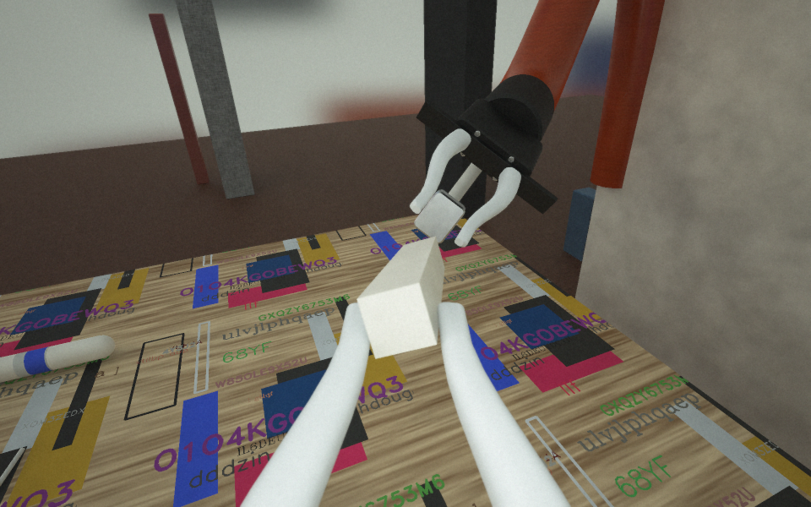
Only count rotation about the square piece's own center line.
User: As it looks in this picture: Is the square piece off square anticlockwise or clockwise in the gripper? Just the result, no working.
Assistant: anticlockwise
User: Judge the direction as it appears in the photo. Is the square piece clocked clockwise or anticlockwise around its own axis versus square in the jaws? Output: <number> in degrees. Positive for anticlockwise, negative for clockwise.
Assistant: +16
